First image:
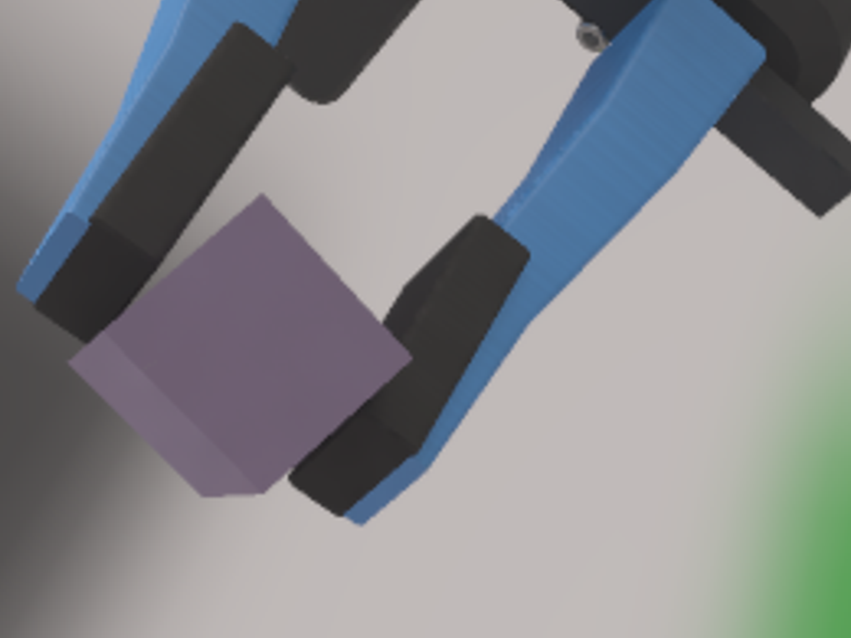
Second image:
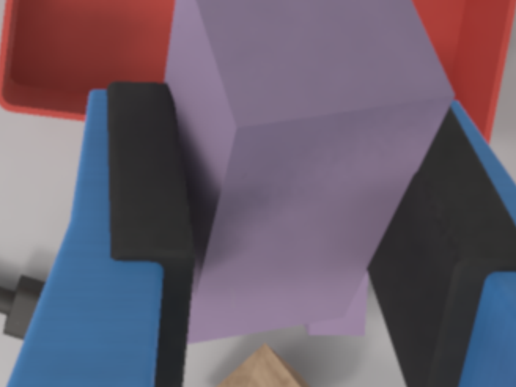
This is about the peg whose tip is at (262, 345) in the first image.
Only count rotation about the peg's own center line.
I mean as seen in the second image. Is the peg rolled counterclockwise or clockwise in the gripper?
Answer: Counterclockwise
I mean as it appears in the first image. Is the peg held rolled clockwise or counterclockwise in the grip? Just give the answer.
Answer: Clockwise
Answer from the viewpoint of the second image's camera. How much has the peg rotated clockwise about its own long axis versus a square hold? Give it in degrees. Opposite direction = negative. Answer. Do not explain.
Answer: -11.9
